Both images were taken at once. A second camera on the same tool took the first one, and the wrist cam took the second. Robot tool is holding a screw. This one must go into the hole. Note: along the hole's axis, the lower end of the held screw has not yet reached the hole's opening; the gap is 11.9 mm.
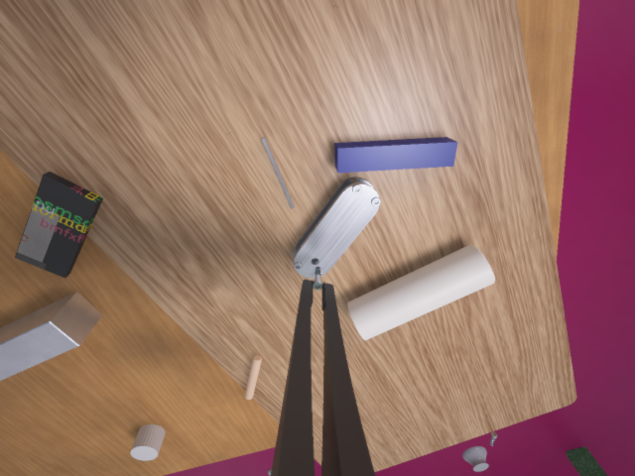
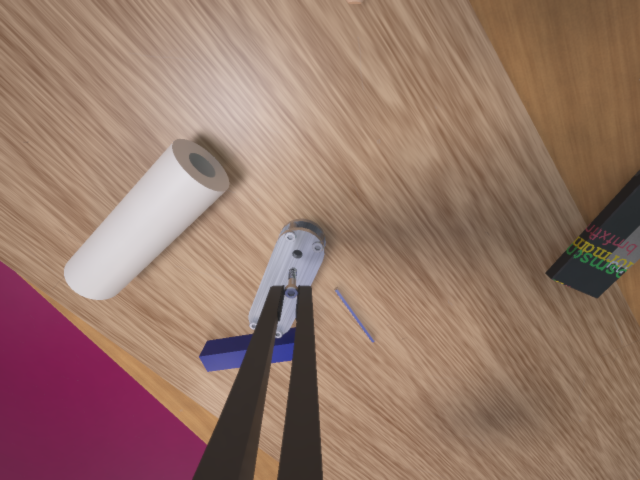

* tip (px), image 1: (318, 268)
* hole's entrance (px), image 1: (315, 261)
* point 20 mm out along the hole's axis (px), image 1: (317, 279)
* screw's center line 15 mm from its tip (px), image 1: (317, 282)
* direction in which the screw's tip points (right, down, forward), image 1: [0.02, -0.46, 0.89]
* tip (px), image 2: (293, 270)
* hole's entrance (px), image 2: (297, 254)
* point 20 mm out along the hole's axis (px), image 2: (291, 275)
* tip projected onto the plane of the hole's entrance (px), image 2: (296, 258)
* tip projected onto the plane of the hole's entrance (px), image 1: (316, 258)
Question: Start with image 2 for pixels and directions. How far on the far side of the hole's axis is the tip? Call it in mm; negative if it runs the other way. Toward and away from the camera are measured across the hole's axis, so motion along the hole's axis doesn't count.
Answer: 2.4
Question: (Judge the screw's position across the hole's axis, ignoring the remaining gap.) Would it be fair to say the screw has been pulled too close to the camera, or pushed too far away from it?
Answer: pushed
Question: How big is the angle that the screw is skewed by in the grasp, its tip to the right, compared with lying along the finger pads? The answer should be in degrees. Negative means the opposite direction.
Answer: -2
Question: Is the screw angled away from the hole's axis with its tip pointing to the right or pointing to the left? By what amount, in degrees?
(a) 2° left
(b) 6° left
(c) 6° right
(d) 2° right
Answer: b
